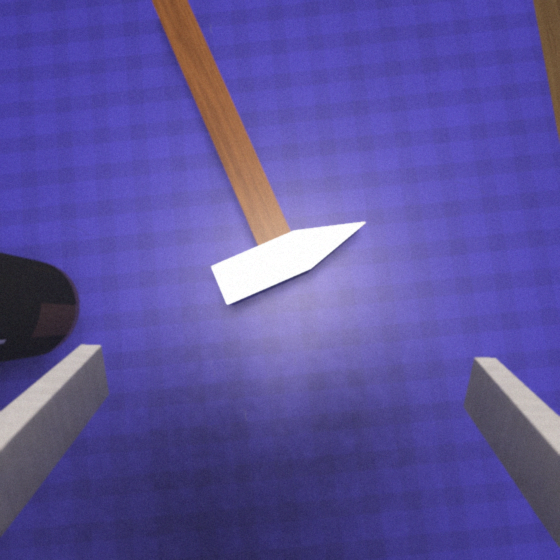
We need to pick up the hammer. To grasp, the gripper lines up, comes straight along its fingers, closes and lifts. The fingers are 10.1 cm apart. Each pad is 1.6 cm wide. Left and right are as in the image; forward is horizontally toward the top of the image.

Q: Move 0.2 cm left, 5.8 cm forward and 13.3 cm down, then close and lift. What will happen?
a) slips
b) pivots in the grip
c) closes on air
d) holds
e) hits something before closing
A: d

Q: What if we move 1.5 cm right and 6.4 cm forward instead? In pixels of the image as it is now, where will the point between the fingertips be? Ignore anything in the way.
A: (334, 155)

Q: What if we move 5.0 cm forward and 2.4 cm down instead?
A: (285, 223)

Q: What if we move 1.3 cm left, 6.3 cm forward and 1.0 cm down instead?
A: (245, 170)

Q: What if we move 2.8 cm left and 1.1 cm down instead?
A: (194, 370)
